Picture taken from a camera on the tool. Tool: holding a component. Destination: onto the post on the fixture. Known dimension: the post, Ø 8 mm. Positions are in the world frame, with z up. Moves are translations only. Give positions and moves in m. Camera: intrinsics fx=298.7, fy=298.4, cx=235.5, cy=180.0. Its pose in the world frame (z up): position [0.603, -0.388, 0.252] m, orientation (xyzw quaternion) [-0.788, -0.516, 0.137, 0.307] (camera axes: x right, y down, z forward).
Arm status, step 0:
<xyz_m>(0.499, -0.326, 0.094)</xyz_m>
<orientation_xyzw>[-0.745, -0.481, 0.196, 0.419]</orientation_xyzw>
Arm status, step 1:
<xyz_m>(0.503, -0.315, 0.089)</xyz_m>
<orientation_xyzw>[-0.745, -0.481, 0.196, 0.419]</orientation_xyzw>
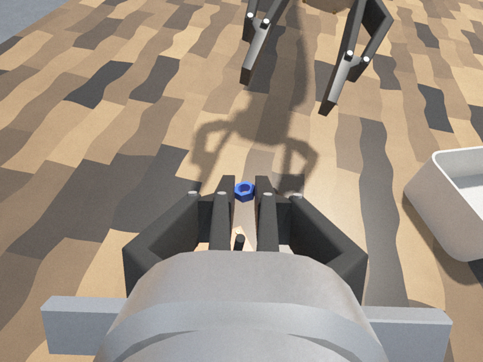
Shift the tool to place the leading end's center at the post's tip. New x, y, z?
(0.513, -0.318, 0.048)
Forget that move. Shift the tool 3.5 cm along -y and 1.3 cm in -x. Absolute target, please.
(0.490, -0.350, 0.089)
